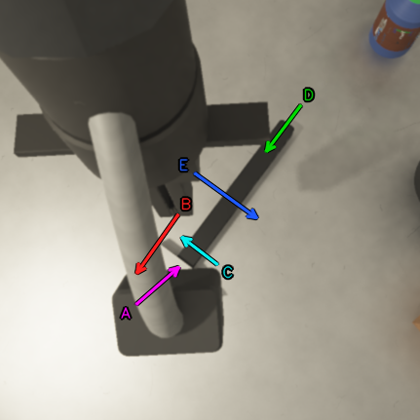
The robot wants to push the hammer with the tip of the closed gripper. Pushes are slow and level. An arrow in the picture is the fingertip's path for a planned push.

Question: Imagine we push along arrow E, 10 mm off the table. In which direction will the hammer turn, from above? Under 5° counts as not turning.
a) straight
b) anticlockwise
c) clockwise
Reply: c
